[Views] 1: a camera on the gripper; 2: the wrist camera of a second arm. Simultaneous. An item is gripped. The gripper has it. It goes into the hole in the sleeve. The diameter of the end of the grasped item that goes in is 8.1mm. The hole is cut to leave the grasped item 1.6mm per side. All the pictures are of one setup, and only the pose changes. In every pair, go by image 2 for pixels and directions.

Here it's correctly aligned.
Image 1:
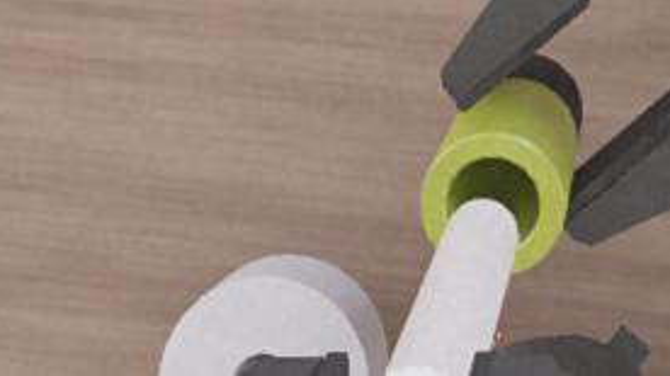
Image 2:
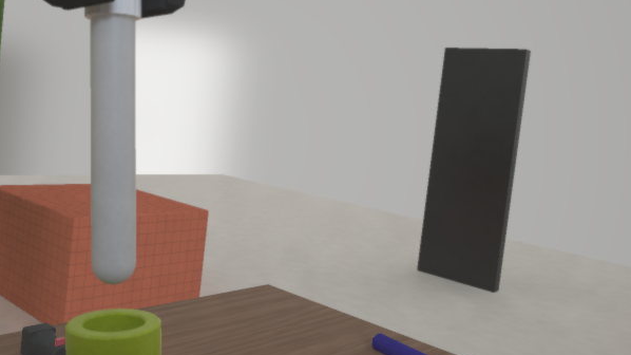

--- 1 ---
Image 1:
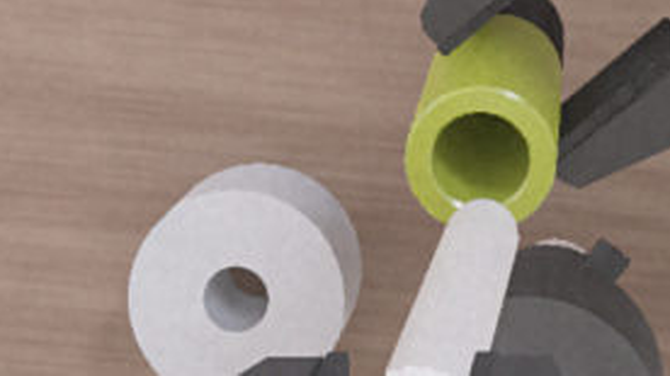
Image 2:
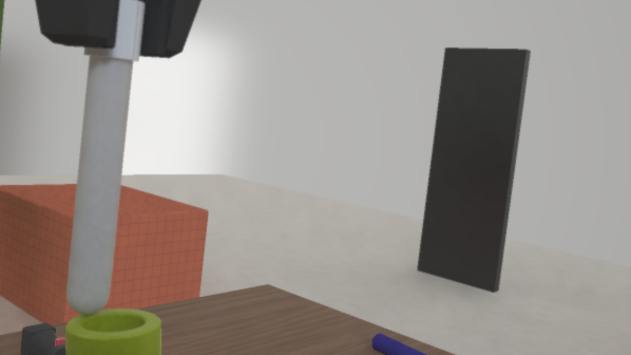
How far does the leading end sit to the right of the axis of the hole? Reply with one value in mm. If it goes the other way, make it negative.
-5
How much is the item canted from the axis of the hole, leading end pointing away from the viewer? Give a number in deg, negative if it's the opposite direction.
4
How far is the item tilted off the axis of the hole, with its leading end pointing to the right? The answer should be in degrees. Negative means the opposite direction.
-6
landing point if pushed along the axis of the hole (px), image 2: (86, 314)

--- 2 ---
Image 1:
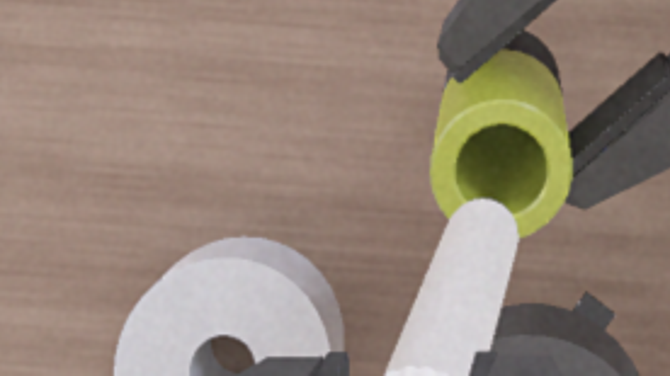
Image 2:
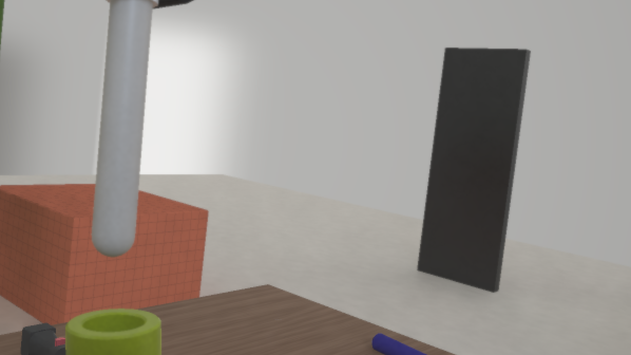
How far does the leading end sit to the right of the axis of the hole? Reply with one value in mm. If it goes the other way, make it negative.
0
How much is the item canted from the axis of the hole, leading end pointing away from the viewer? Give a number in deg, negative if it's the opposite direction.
-3
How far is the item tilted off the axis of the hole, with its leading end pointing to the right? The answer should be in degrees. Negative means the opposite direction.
-5
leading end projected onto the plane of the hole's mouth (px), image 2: (111, 316)

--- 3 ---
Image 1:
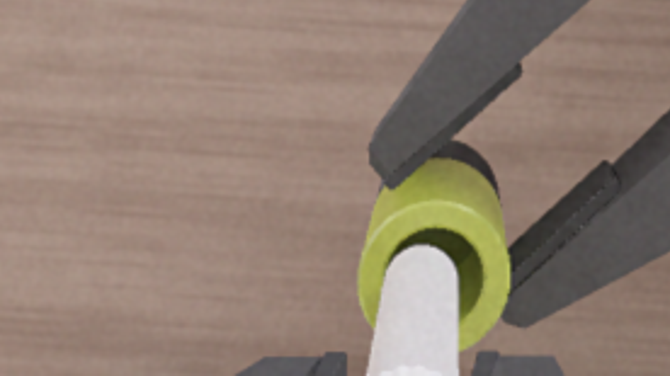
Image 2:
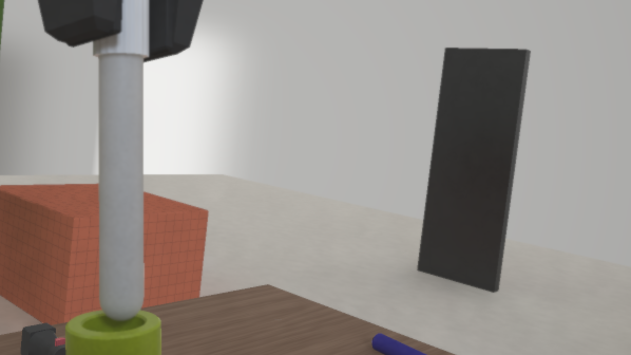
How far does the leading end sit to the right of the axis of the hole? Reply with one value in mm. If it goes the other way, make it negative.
1
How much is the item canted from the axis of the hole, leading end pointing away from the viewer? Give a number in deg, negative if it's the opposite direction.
0
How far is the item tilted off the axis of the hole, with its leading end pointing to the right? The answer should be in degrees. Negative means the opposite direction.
0
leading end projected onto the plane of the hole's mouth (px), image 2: (121, 320)

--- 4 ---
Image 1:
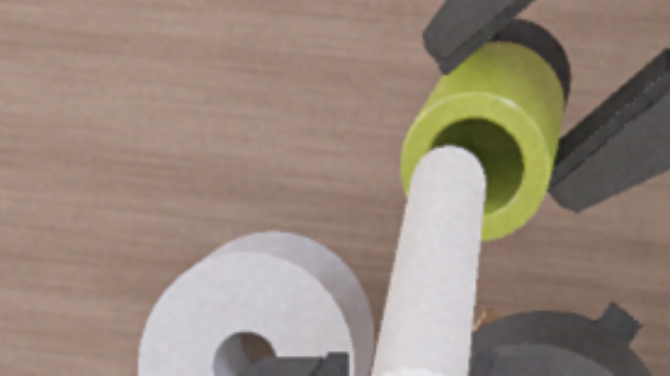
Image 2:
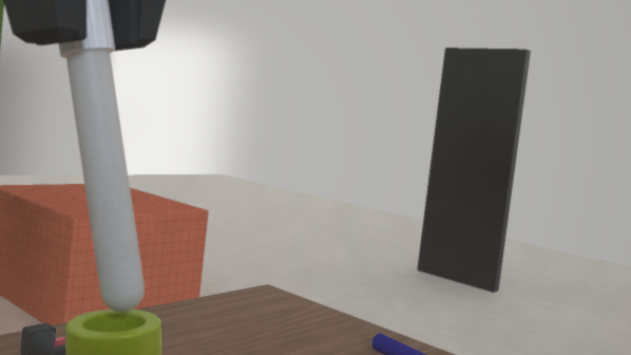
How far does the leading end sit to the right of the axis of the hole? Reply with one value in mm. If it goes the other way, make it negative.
2
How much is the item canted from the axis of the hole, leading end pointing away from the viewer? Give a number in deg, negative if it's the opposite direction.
-3
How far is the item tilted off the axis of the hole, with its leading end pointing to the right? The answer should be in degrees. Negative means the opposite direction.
8
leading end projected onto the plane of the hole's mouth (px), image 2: (125, 318)
